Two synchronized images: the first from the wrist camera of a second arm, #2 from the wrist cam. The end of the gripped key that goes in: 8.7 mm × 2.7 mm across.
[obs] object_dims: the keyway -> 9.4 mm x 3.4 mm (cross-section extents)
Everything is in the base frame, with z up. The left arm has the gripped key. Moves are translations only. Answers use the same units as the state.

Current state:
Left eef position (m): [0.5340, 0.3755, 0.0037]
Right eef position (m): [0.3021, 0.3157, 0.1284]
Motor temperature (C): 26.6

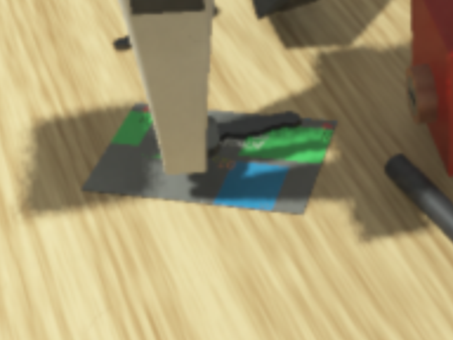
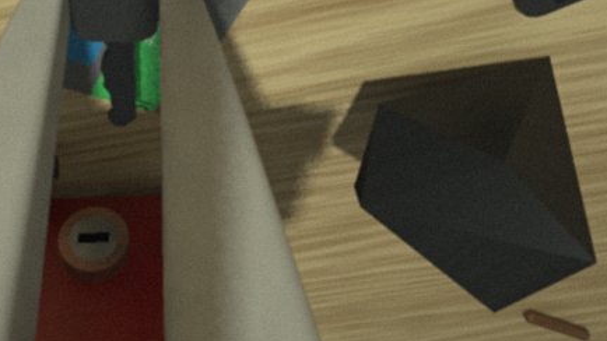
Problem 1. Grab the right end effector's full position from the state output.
[0.3021, 0.3157, 0.1284]

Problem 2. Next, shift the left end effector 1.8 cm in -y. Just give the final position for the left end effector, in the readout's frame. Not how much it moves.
[0.5340, 0.3575, 0.0037]
